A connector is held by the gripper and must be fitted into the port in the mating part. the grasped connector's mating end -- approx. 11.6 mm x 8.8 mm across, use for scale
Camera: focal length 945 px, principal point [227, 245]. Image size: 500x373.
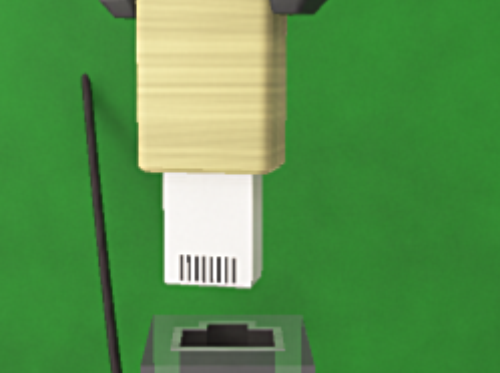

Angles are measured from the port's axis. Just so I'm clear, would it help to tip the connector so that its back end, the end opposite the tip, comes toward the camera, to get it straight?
Yes
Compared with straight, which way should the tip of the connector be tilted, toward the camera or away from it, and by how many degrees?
Away from the camera, 3°
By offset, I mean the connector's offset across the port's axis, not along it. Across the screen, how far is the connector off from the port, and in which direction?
1.8 mm to the left
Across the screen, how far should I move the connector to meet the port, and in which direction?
1.8 mm to the right
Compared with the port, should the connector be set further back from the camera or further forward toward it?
Further forward
